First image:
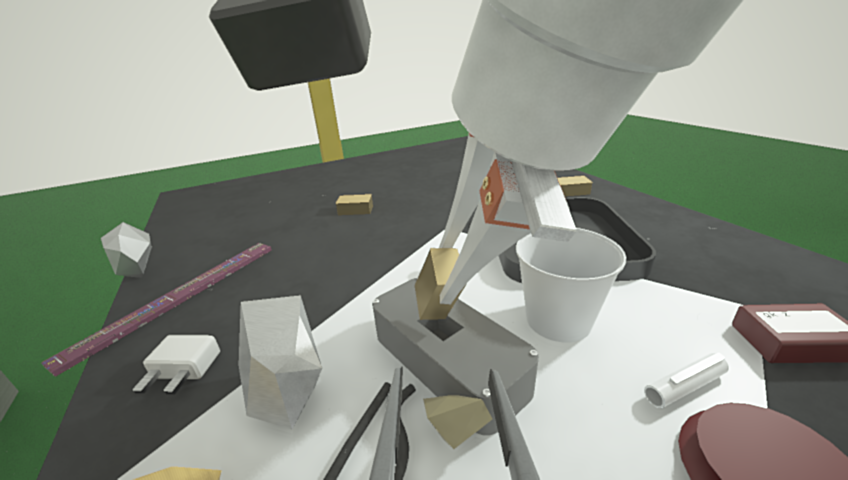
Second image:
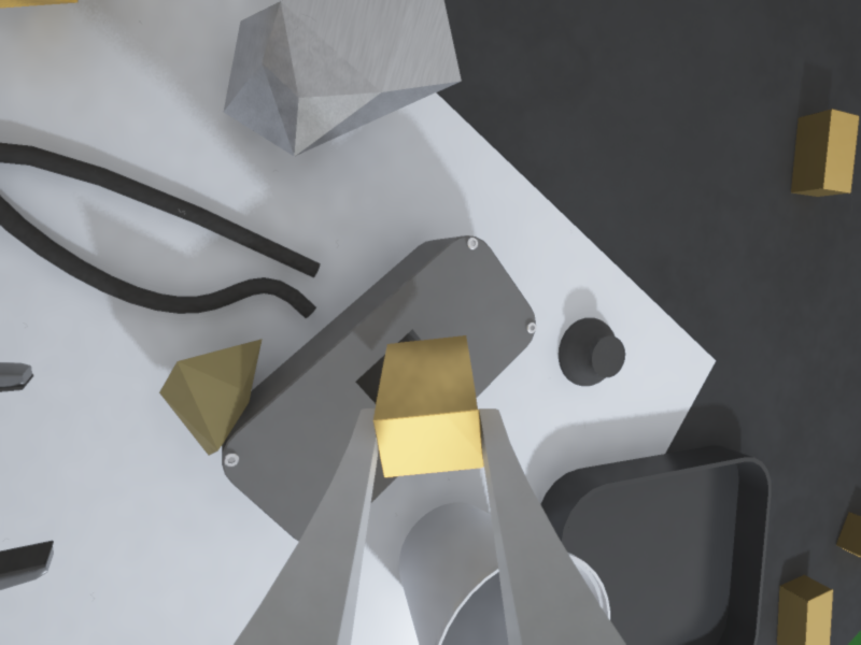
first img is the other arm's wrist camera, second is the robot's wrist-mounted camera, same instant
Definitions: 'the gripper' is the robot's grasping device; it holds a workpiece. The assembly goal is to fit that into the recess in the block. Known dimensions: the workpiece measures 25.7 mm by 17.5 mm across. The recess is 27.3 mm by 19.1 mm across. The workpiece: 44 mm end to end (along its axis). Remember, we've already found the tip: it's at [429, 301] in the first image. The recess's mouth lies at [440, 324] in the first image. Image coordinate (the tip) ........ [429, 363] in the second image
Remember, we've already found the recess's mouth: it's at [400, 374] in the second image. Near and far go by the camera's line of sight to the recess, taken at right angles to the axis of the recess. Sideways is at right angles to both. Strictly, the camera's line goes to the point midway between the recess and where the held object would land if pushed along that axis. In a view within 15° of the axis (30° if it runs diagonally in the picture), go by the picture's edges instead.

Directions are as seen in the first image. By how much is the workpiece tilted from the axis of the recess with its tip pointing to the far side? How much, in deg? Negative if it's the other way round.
23
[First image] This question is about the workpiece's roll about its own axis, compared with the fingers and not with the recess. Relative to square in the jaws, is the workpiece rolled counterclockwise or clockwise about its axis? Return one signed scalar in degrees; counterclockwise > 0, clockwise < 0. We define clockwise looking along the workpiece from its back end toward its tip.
7
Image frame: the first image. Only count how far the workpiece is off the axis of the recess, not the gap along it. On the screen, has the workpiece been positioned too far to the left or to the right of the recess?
It has been positioned too far to the left.
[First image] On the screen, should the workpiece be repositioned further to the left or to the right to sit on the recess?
It should be repositioned further to the right.
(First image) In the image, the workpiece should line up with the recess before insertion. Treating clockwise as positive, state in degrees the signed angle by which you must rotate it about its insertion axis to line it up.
-29°
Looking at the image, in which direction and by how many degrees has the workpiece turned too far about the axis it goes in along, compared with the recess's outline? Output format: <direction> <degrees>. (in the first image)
clockwise 29
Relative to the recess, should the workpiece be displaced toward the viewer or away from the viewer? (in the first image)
Toward the viewer
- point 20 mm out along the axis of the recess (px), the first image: [439, 300]
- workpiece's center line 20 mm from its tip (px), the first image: [437, 286]
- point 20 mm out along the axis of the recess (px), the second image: [421, 386]
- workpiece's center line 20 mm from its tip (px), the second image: [429, 395]
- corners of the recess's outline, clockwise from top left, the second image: [355, 381], [412, 329], [443, 367], [389, 419]
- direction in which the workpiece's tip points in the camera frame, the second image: [0.00, -0.39, 0.92]
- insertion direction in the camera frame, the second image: [-0.38, -0.10, 0.92]
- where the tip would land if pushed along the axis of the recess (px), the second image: [413, 355]
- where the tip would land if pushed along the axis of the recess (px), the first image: [430, 319]
